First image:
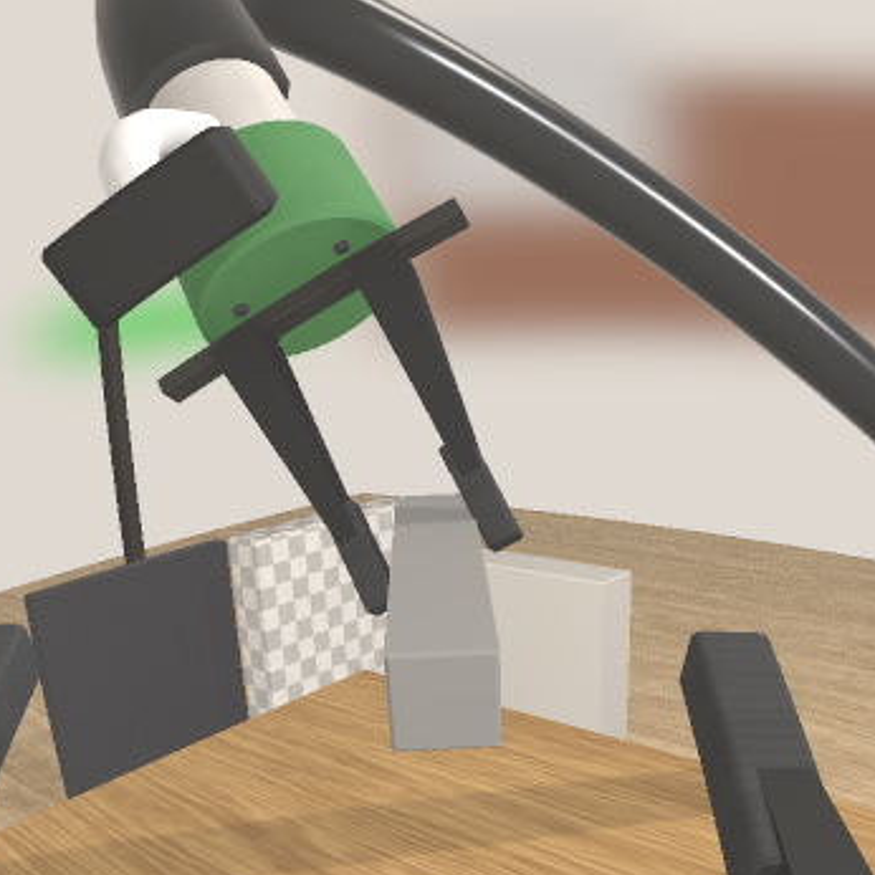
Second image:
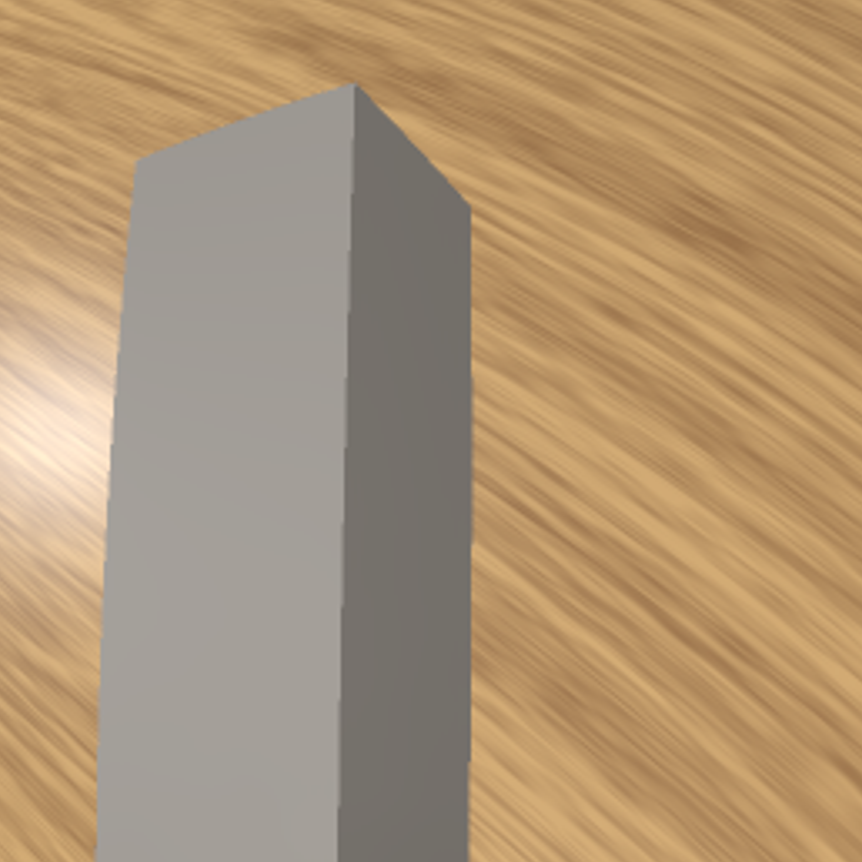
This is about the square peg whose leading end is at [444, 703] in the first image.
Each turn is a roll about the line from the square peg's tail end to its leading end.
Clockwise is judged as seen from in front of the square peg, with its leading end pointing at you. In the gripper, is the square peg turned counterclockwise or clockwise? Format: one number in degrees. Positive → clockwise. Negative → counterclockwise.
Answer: 27
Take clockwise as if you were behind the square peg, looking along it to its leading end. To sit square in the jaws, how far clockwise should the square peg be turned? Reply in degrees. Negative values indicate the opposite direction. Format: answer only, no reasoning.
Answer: 27
